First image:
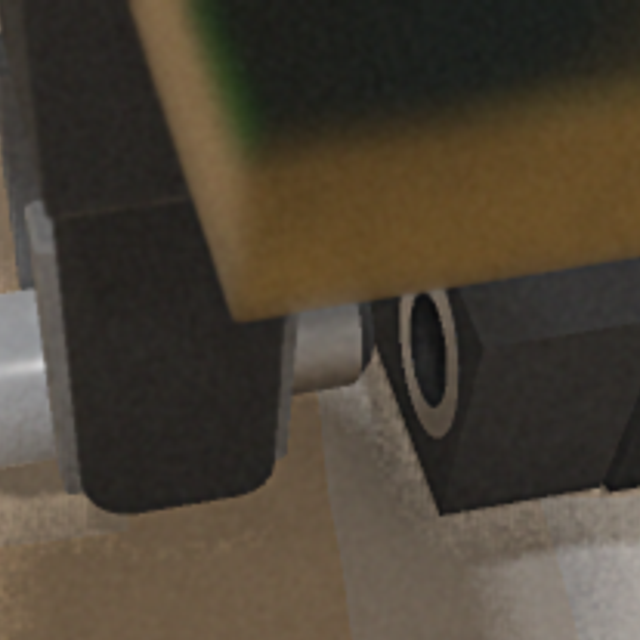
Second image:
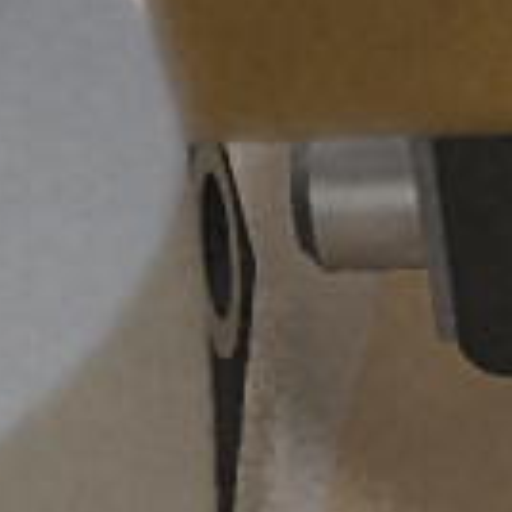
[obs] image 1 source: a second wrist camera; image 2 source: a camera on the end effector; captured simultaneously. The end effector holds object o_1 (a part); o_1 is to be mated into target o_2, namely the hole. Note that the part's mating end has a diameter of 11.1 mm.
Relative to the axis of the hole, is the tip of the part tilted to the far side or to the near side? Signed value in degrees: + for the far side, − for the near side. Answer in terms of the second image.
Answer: 0
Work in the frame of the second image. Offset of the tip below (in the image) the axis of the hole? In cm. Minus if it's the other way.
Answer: -0.3
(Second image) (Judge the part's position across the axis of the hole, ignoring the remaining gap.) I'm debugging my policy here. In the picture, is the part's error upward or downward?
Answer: Upward
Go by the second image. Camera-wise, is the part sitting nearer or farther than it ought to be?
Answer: nearer
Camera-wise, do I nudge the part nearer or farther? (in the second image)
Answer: farther
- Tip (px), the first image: (361, 323)
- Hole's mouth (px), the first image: (428, 349)
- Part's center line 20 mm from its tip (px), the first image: (157, 356)
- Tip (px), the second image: (298, 198)
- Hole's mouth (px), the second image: (216, 246)
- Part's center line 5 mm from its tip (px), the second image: (364, 195)
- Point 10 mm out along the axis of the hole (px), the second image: (343, 241)
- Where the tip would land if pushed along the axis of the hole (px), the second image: (202, 202)
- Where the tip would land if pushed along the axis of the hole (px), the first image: (435, 311)
